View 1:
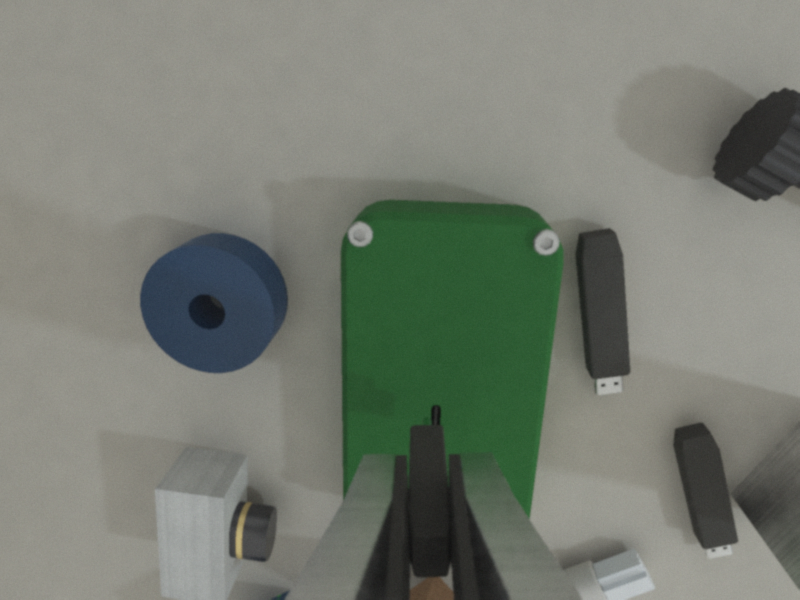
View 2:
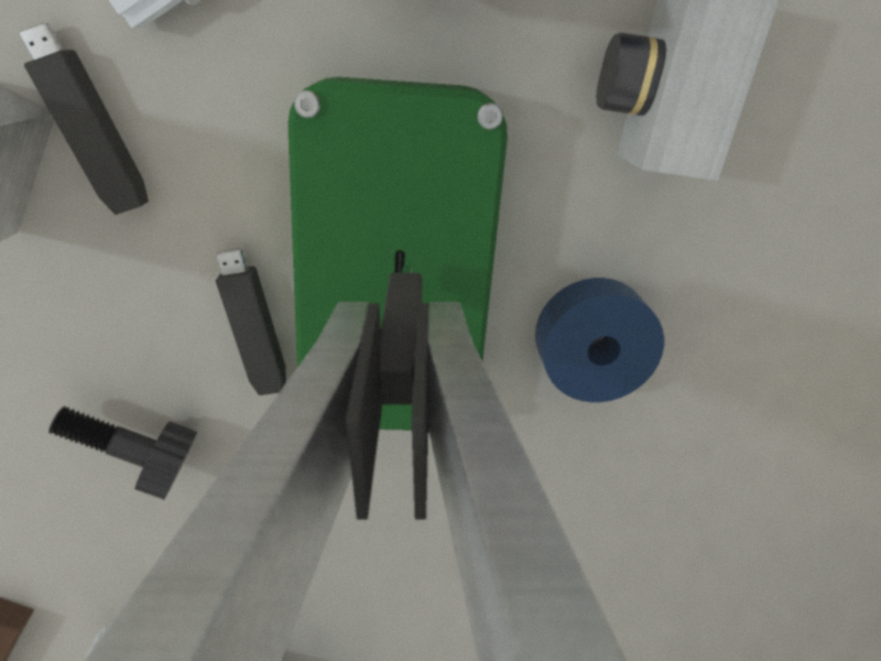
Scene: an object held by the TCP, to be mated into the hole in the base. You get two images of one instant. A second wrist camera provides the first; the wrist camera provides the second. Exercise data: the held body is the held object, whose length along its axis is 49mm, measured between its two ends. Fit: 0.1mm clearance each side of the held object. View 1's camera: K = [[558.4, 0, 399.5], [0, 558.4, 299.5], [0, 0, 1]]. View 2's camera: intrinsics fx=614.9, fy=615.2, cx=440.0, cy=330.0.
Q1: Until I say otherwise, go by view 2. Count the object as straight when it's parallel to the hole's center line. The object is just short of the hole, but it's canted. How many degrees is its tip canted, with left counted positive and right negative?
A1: -2.3°
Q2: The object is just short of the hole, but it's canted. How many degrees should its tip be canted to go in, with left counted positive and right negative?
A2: +2.3°
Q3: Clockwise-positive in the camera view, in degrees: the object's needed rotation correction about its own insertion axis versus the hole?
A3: 4.0°
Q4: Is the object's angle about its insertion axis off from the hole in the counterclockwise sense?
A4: Yes.
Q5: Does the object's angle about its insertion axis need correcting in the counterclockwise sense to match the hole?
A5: No.
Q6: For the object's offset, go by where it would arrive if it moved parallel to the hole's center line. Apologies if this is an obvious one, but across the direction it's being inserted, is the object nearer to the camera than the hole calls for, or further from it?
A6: further
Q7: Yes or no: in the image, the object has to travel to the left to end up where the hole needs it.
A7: Yes
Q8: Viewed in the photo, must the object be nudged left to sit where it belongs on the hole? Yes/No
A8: Yes
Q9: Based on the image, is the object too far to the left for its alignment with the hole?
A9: No
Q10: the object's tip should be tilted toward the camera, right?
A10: no
